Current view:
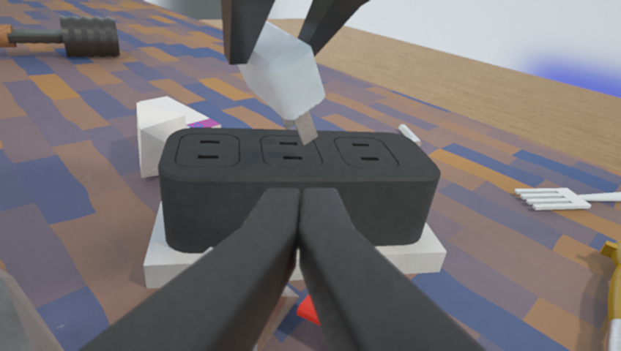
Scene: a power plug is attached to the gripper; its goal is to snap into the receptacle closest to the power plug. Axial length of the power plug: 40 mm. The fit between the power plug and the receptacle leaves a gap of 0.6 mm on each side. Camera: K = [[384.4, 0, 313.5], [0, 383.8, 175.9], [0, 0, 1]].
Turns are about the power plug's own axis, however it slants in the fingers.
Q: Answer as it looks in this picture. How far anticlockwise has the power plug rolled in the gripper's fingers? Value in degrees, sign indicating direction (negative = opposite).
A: -2.5
